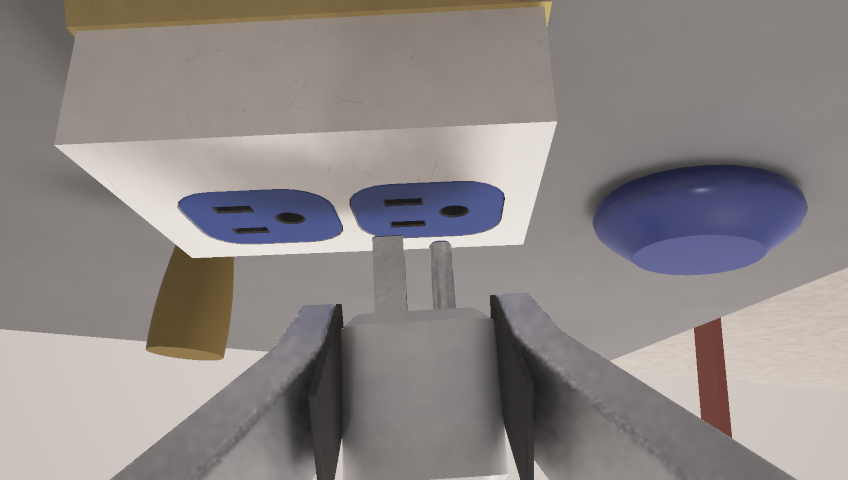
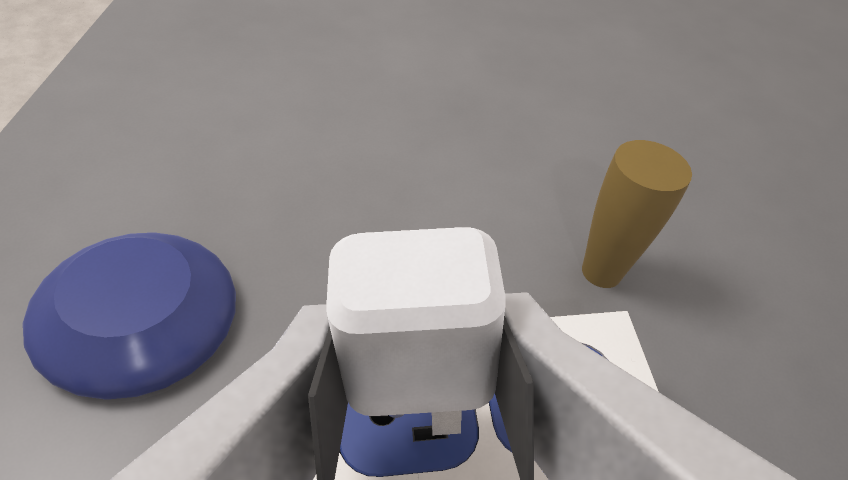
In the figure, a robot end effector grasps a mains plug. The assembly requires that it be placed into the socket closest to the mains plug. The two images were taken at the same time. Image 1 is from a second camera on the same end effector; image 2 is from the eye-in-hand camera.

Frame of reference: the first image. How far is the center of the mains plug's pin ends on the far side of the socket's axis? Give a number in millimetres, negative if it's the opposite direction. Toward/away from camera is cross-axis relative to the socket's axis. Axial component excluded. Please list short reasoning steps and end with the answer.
The first image: leading end at (412, 244), socket at (428, 212)
The second image: leading end at (422, 407), socket at (406, 410)
Let g be the gap along the axis, d the offset away from the first image's camera, and s the offset to the right in the first image
s ≈ -3.6 mm
In the first image it looks 6.8 mm out along the axis: 0.92 g + 0.39 d + 0.01 s = 6.8
In the second image it looks 0.5 mm out along the axis: 0.45 g + 0.89 d - 0.01 s = 0.5
Solving: g = 9.2 mm, d = -4.1 mm
Answer: -4.1
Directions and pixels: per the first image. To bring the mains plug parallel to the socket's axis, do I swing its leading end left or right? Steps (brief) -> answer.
Leading end at (412, 244)
30 mm back along its center line: (420, 385)
If it were straight, that would be at (415, 385)
The difference has a component of 5.2 px right
At about 4.99 px/mm, that's 5.2 / 4.99 = 1.0 mm
Its tail end leans asin(1.0 / 30) = 2° that way, so its leading end points left
Answer: right
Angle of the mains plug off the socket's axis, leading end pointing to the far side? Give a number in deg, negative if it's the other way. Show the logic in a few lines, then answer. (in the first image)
If it were straight, the mains plug would be seen about 70° from end-on
It's seen about 71° from end-on
Its tail end leans 71 - 70 = 1° to the far side, so its leading end points to the near side
Answer: -1
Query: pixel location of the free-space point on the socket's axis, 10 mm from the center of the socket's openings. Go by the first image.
(429, 254)
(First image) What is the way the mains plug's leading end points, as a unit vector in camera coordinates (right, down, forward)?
[-0.06, -0.94, 0.33]
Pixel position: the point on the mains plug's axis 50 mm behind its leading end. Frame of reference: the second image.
(414, 267)
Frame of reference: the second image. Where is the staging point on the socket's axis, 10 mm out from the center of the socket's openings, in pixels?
(406, 390)
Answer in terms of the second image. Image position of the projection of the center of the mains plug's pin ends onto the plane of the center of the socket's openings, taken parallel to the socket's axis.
(421, 425)
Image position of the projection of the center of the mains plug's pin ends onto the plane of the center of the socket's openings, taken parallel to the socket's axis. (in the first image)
(412, 205)
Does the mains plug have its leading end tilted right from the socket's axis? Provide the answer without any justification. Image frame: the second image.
yes
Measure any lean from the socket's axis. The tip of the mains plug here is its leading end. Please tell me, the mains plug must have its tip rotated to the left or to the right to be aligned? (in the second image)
To the left.
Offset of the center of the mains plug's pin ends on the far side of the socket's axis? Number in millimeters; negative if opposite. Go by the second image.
-4.0
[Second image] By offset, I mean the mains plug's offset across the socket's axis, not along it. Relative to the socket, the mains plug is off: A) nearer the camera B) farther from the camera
A
